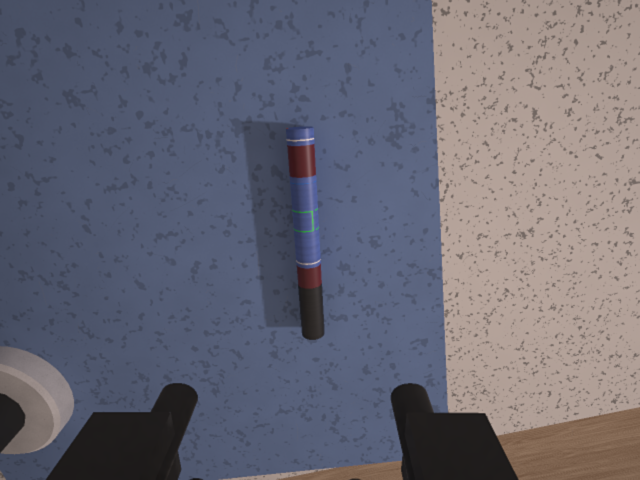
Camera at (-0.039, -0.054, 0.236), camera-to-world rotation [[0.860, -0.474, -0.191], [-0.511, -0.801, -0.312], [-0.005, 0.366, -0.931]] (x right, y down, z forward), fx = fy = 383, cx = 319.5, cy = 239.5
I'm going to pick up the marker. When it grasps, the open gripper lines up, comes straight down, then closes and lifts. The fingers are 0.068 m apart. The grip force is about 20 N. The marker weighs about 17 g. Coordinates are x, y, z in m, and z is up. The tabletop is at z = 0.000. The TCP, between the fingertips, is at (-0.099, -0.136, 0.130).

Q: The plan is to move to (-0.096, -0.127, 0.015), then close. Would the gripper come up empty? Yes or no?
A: Yes

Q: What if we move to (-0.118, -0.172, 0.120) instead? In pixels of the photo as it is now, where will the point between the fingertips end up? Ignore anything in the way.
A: (304, 453)
